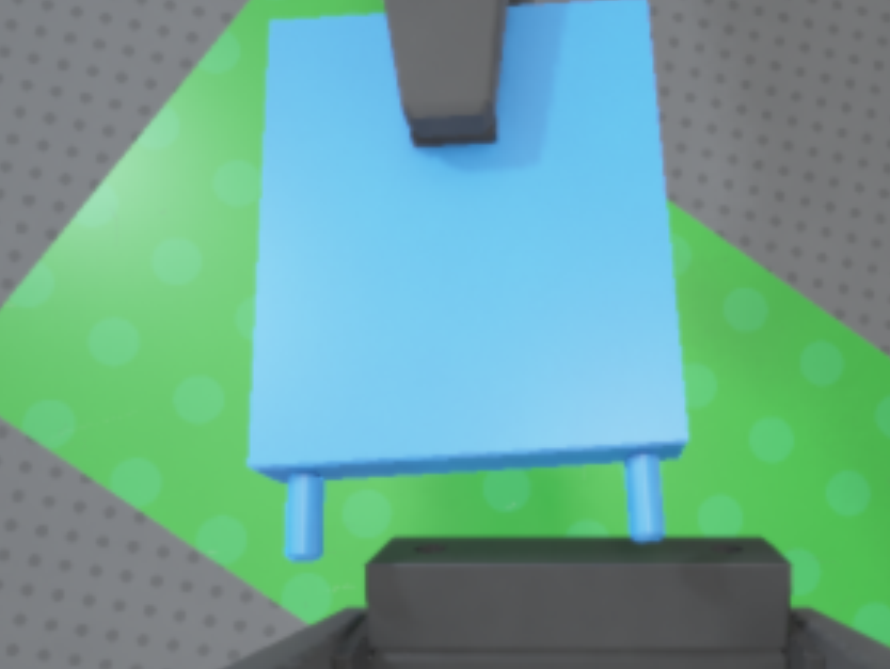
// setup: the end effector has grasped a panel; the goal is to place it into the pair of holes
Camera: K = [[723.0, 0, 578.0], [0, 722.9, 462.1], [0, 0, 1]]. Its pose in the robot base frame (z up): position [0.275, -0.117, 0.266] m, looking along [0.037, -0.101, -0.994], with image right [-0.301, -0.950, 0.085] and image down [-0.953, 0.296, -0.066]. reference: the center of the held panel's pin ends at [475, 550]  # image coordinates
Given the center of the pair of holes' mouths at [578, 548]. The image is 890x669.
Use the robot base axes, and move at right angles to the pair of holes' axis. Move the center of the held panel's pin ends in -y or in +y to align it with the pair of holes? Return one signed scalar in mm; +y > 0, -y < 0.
-14
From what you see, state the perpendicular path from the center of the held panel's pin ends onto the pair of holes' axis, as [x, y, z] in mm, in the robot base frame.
[-1.3, -13.6, -12.6]
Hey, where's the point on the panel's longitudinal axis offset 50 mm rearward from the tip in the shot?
[467, 180]
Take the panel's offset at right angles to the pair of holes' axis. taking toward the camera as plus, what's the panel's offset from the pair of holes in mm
+13 mm
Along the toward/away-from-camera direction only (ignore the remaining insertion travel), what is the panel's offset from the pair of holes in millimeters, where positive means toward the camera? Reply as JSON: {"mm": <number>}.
{"mm": 13}
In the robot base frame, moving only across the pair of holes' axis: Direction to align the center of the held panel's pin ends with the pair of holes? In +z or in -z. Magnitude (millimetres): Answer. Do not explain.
-z, 13 mm
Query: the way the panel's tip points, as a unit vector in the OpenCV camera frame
[0.06, 0.97, -0.23]
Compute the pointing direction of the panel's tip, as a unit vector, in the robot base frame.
[-0.95, 0.26, 0.17]
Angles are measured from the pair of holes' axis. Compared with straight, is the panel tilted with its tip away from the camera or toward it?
It's tilted with its tip toward the camera.
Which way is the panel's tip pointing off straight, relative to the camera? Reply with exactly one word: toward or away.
toward
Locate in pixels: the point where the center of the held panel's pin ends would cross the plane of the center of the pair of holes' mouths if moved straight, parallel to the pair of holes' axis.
[476, 578]
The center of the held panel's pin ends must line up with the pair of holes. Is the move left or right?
Right
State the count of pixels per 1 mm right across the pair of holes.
7.2
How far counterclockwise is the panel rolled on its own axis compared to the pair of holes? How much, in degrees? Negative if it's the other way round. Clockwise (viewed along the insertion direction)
-1
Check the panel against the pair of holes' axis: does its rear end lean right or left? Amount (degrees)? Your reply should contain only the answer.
Left, 2°
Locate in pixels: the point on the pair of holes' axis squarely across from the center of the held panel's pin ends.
[578, 523]
